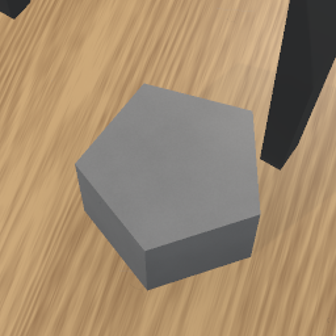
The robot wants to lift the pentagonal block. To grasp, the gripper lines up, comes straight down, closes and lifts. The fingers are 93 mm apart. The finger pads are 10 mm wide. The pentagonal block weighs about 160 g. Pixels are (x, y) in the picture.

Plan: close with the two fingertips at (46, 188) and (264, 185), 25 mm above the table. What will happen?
It's held firmly, and lifts cleanly.
